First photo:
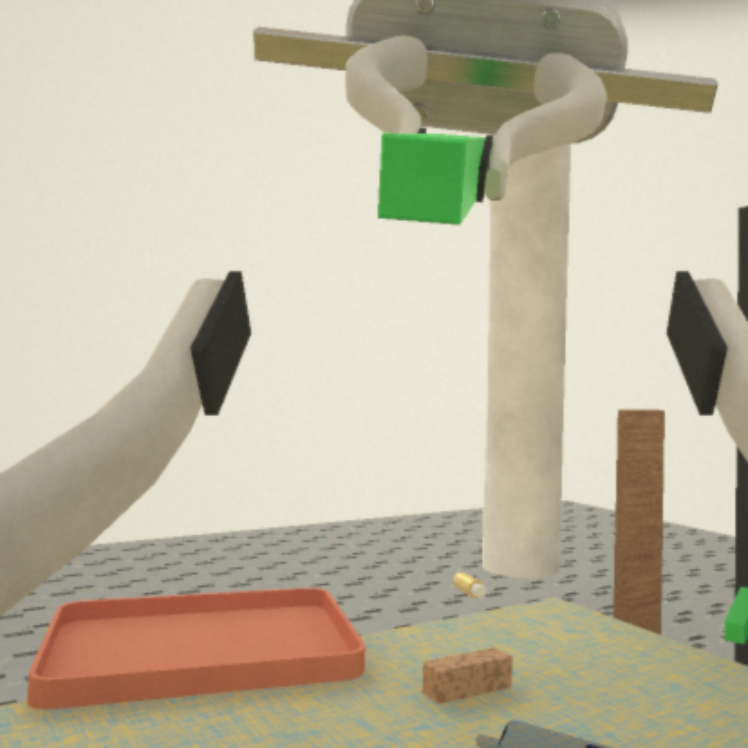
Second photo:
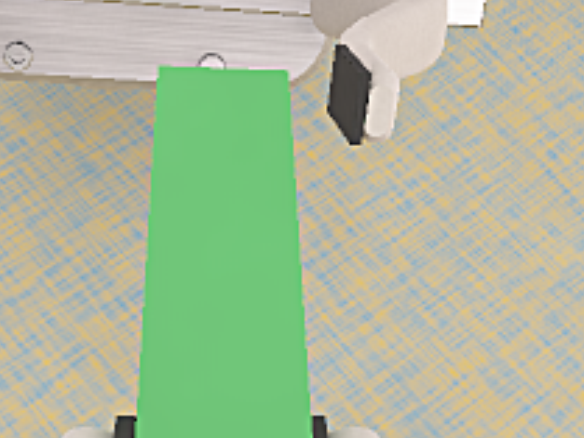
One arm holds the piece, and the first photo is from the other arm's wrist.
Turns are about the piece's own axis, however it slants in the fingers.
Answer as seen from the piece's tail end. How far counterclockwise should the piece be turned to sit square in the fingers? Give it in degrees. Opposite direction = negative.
2
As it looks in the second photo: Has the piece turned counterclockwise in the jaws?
No
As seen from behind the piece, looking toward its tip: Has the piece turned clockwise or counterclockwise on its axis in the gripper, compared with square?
Clockwise
